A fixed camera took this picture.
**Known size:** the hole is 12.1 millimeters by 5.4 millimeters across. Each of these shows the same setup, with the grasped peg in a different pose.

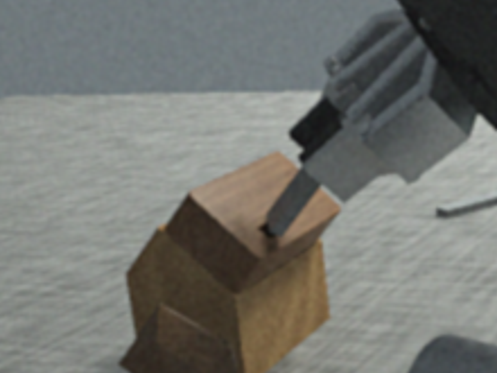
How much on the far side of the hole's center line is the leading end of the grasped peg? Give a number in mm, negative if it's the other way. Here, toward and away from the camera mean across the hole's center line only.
0.0
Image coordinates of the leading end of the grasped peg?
(272, 226)
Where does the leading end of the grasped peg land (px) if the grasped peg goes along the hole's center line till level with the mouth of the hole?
(271, 228)
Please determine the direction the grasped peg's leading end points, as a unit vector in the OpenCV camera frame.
[-0.61, 0.74, 0.29]

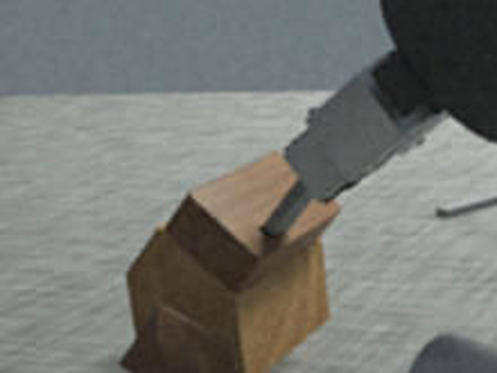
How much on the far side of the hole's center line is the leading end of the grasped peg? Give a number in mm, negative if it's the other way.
1.8
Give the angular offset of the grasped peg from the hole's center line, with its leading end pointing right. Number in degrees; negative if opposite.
0
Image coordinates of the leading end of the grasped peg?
(275, 227)
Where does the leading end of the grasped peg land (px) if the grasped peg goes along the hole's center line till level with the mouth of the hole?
(275, 228)
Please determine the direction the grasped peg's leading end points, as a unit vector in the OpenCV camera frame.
[-0.60, 0.70, 0.39]

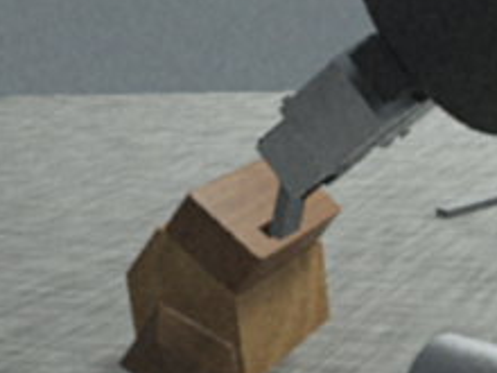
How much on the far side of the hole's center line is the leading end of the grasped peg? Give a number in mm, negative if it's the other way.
-14.1
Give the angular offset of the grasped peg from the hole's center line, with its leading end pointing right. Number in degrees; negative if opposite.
21
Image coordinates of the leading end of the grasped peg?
(284, 233)
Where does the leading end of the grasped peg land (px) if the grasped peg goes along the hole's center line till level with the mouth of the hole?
(269, 251)
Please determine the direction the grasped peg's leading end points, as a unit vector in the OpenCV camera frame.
[-0.25, 0.82, 0.51]

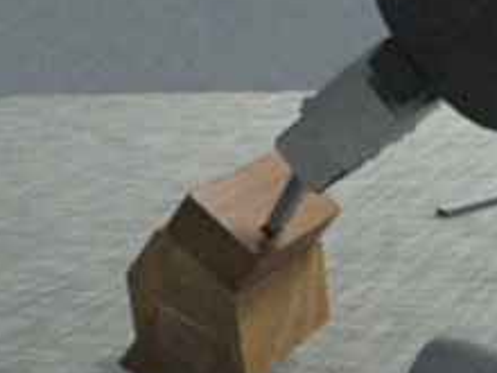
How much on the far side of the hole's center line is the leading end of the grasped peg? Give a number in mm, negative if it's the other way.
-1.5
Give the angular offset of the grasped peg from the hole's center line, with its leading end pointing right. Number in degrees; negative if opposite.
8
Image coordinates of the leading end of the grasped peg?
(275, 225)
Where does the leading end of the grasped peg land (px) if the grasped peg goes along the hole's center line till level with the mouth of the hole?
(271, 231)
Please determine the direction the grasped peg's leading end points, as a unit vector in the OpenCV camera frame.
[-0.49, 0.79, 0.36]

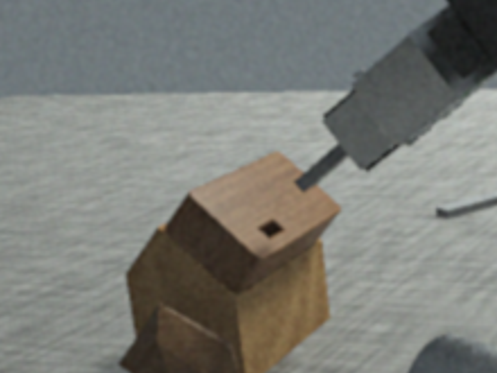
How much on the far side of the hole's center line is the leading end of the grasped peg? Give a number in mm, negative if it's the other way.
2.3
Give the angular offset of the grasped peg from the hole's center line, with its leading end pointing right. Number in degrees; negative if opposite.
-10
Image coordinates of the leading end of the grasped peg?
(304, 183)
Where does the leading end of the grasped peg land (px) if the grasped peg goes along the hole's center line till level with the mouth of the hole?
(272, 225)
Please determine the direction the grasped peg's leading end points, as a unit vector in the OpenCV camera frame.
[-0.71, 0.54, 0.45]

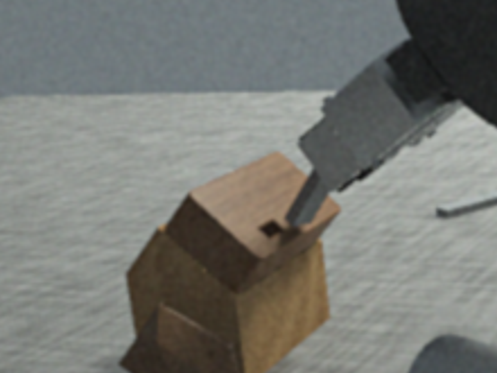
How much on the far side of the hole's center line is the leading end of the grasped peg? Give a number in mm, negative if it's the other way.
11.8
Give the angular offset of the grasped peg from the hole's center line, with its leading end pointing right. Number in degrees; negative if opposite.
6
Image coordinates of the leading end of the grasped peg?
(296, 221)
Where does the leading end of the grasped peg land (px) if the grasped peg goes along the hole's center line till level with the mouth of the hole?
(293, 226)
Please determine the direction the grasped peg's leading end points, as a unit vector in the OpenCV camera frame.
[-0.52, 0.76, 0.39]

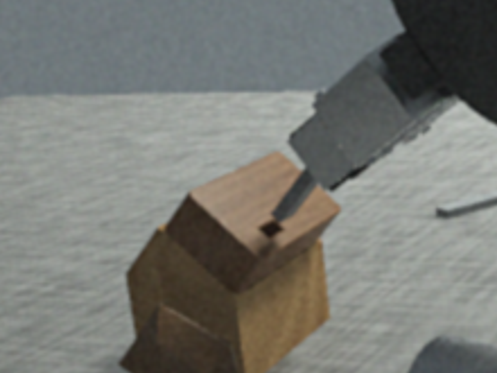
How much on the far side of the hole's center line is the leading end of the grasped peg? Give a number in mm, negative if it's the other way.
0.0
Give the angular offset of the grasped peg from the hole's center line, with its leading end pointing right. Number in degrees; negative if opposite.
0
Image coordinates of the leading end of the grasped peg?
(281, 215)
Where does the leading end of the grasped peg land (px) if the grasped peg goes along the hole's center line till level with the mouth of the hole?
(271, 228)
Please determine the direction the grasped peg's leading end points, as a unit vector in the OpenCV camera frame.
[-0.59, 0.68, 0.43]

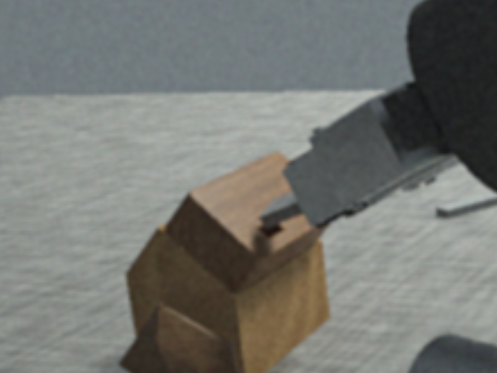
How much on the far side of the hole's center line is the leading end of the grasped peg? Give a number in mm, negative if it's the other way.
-0.9
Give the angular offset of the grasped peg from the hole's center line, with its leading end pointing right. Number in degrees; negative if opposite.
-22
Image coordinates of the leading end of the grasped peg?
(269, 214)
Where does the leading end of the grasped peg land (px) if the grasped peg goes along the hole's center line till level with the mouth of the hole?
(262, 223)
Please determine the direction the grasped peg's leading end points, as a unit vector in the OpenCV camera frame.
[-0.76, 0.24, 0.61]
